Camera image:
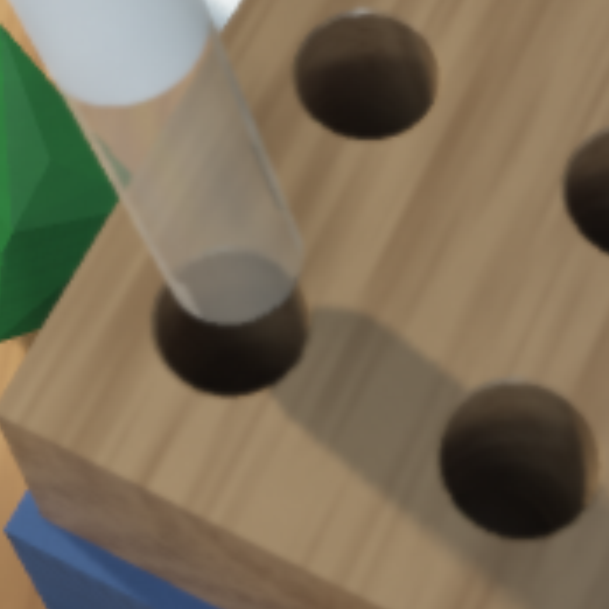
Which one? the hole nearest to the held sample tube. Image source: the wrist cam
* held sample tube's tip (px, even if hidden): (237, 264)
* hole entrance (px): (231, 321)
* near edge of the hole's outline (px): (239, 394)
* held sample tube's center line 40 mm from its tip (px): (129, 39)
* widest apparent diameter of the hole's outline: 155 px
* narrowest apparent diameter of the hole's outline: 144 px
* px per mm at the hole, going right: 10.0
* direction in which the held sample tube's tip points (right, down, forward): [0.18, 0.55, 0.82]
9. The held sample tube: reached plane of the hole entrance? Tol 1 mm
no
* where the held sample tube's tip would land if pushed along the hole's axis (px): (241, 301)
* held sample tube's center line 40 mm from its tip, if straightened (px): (218, 65)
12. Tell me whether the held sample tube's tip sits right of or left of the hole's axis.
right
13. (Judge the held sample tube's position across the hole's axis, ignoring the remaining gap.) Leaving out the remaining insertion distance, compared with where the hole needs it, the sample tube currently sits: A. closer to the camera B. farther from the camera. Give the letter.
B
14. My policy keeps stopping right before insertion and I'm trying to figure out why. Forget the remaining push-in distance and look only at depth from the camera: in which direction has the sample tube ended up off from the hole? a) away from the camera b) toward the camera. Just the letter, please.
a
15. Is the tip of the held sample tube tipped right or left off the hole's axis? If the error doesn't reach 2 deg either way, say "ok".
right
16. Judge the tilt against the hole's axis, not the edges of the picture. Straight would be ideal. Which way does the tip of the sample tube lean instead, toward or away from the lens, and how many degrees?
Toward the lens, 5°
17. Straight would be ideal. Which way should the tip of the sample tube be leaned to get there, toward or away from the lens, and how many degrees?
Away from the lens, 5°
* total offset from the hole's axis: 2 mm
